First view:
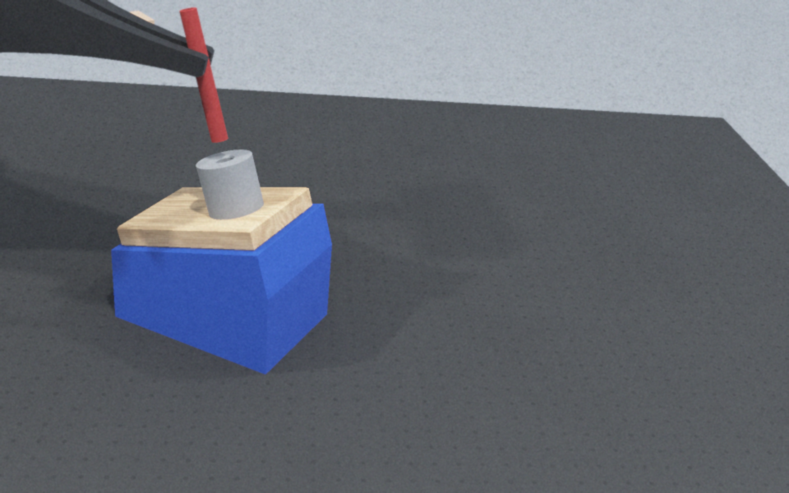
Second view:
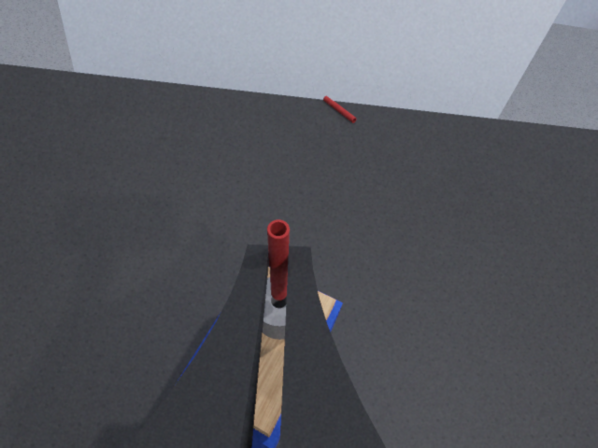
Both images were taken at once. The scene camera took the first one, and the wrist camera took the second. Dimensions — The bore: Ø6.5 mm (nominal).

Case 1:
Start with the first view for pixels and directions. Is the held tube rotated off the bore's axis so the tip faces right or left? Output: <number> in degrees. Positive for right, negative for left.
0

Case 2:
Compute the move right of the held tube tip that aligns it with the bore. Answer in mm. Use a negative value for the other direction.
-0.2
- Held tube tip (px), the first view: (219, 139)
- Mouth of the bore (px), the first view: (224, 159)
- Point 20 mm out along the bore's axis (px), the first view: (210, 106)
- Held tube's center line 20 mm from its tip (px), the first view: (206, 85)
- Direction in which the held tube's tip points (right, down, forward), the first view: [0.16, 0.91, 0.39]
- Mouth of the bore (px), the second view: (279, 299)
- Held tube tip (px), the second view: (279, 292)
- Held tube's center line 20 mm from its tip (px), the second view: (278, 270)
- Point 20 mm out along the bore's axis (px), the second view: (278, 279)
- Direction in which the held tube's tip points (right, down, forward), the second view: [-0.02, 0.50, 0.87]
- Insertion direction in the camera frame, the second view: [-0.02, 0.50, 0.87]
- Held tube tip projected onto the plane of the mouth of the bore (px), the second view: (279, 299)
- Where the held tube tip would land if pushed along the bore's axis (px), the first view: (224, 159)

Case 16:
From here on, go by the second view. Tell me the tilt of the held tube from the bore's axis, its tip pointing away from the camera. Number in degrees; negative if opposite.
0
